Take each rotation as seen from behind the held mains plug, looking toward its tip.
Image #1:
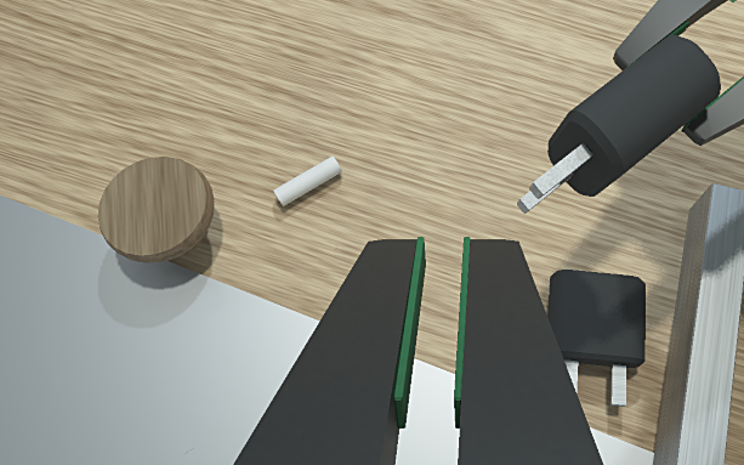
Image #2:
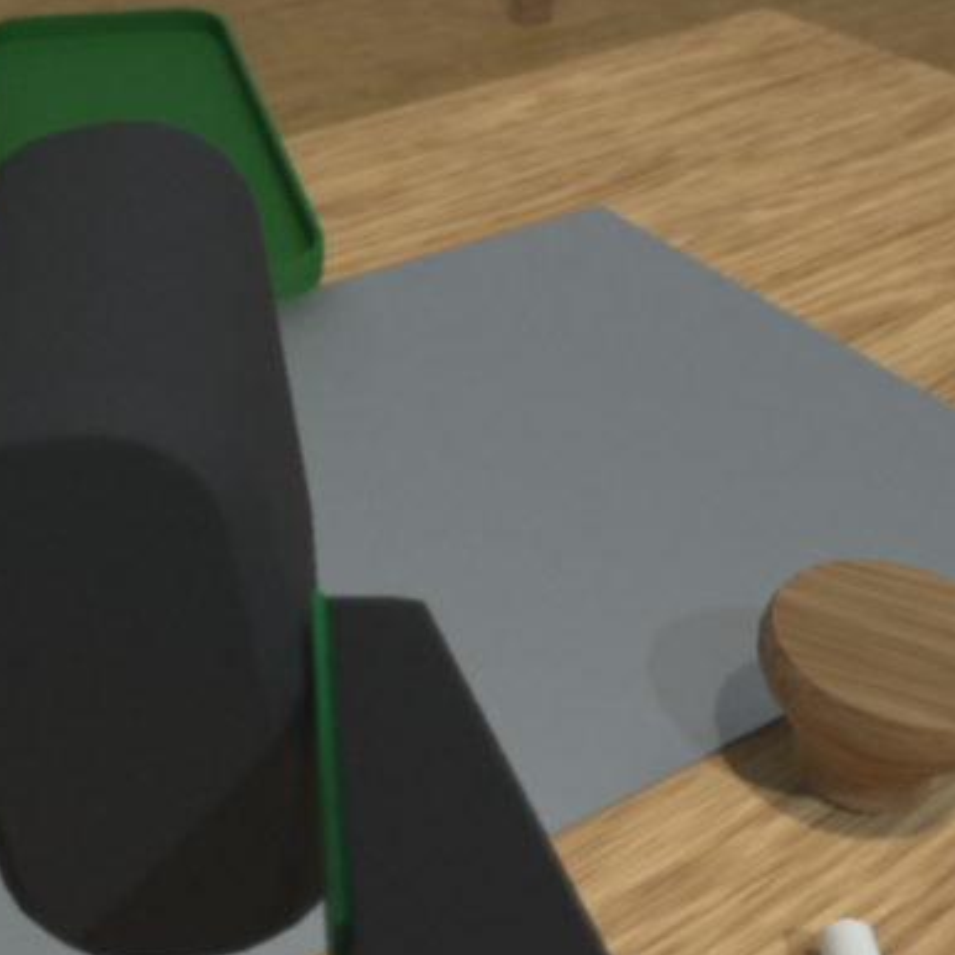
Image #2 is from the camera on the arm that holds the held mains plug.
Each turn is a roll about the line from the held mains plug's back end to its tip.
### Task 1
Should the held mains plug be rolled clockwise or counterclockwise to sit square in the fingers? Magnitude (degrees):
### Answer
Clockwise, 10°
